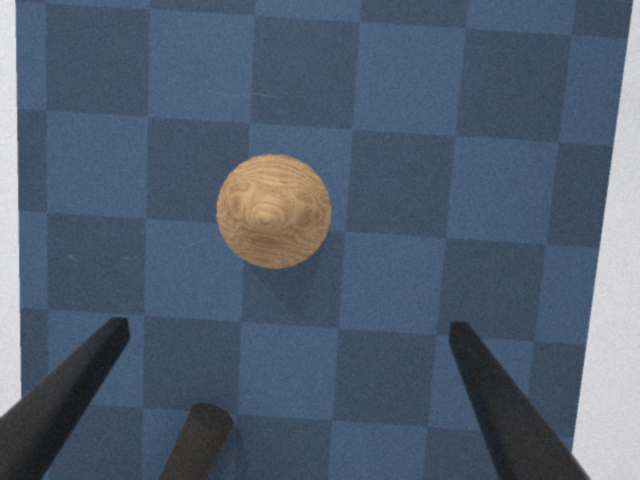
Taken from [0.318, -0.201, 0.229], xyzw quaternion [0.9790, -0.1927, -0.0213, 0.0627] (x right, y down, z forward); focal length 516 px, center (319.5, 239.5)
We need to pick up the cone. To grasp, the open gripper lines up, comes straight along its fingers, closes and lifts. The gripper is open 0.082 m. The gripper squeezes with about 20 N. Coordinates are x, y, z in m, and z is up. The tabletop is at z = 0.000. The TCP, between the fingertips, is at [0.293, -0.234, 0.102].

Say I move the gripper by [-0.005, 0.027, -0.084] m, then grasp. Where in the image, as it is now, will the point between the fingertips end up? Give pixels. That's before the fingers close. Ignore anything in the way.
[268, 213]

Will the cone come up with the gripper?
No.

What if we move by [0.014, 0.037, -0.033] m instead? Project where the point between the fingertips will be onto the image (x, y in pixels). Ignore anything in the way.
[293, 174]

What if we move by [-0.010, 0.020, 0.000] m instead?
[220, 271]

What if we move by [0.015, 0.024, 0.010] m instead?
[307, 225]
